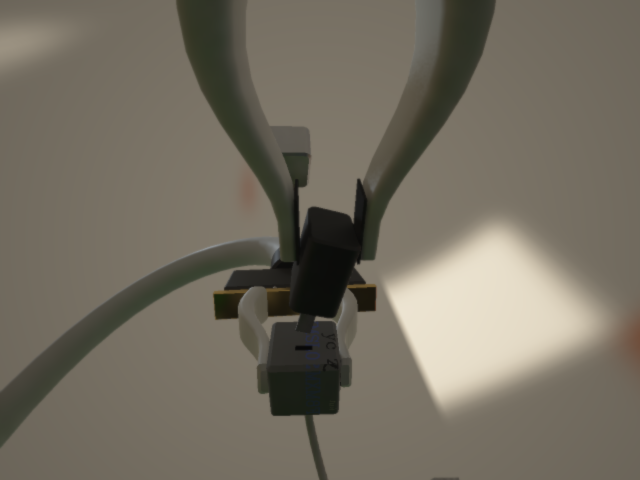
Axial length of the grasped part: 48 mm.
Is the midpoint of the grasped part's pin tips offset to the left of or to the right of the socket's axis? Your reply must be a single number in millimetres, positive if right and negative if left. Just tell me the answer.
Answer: 0
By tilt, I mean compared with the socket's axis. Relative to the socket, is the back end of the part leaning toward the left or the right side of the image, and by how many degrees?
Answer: Toward the right side, 14.6 degrees
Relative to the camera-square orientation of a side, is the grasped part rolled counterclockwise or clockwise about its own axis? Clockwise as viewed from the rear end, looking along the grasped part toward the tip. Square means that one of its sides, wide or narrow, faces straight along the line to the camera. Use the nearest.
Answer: Counterclockwise
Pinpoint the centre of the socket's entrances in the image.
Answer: (304, 337)
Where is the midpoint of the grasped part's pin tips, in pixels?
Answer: (302, 321)
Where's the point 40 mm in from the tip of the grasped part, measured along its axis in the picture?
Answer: (327, 242)
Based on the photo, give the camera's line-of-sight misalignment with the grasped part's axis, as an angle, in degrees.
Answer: 49.3°
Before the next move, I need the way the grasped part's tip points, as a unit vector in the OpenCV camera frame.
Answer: [-0.26, 0.86, 0.43]
